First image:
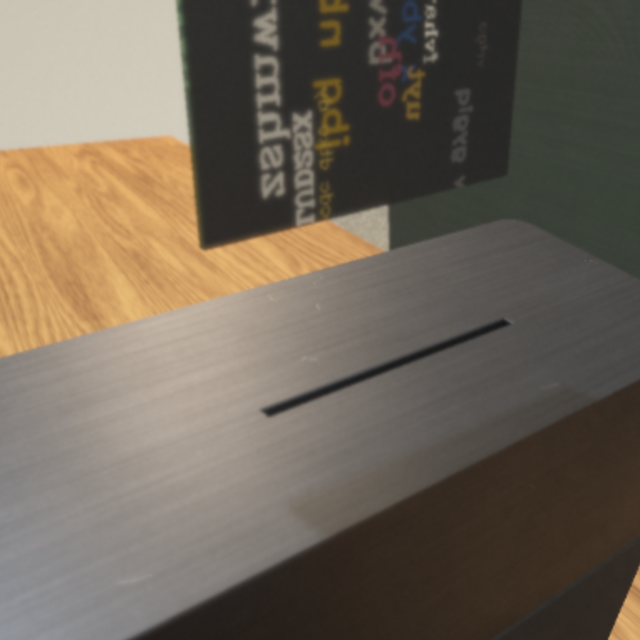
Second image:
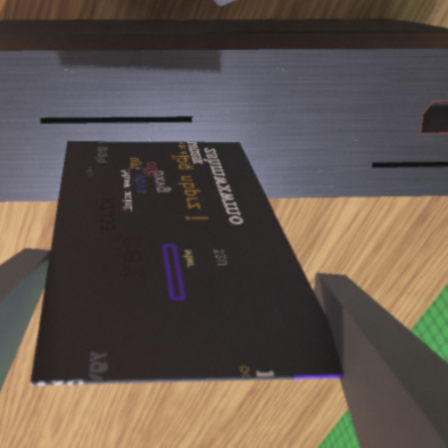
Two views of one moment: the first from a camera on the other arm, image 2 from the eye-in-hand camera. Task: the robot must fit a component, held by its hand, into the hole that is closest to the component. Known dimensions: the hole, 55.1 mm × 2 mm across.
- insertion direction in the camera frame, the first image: [-0.14, 0.79, 0.60]
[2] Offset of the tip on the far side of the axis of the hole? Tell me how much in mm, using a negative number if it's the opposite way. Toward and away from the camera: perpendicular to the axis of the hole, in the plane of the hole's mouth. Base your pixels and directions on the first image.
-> -9
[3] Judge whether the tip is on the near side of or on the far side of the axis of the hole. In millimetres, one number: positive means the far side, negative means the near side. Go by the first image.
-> -9
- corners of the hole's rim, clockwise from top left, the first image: [263, 408], [503, 318], [511, 323], [271, 415]
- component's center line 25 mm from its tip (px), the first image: [373, 5]
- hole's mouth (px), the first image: [400, 361]
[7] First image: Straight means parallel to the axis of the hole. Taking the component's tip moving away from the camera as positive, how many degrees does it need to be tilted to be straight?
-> 5°
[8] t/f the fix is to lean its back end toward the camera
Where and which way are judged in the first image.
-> true
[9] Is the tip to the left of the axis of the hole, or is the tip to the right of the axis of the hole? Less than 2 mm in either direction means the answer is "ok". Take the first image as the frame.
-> left
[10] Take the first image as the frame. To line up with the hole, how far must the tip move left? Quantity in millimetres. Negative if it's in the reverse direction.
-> -8
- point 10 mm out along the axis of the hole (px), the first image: [409, 307]
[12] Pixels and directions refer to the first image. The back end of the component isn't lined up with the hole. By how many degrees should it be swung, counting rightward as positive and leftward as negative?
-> +7°
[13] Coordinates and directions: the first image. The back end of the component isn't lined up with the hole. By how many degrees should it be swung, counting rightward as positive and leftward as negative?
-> +7°
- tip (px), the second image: [154, 142]
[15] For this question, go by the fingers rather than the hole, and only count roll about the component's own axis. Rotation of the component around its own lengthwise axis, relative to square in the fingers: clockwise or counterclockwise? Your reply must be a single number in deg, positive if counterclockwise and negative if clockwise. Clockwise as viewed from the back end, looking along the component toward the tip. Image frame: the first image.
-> -1
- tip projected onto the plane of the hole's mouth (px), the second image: [149, 117]
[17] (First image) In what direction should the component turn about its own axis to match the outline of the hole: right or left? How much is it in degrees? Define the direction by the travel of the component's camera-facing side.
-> right, 2 deg
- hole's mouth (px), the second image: [116, 120]
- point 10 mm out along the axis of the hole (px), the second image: [116, 127]
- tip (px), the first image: [372, 208]
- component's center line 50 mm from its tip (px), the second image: [171, 243]
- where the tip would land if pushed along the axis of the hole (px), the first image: [348, 384]
